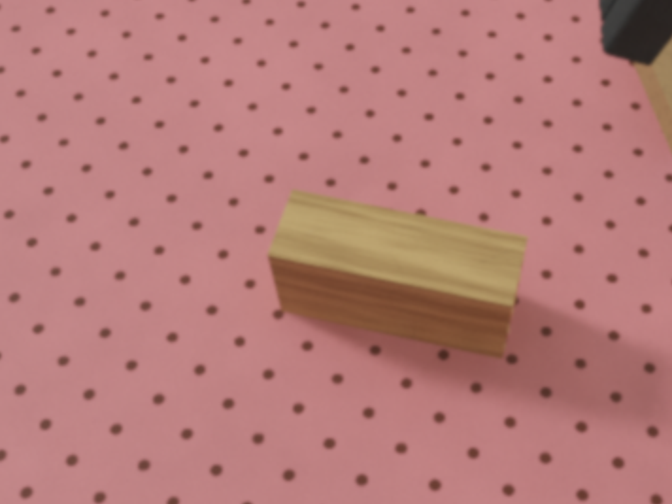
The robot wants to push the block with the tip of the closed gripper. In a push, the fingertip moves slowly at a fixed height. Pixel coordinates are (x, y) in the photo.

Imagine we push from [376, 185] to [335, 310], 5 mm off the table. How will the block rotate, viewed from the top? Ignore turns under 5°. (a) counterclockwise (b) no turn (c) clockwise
a
